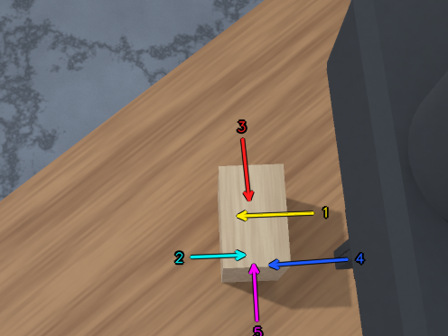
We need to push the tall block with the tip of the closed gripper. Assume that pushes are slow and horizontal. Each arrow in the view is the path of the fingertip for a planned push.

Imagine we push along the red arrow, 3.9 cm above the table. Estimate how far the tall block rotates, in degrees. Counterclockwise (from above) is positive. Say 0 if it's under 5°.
0
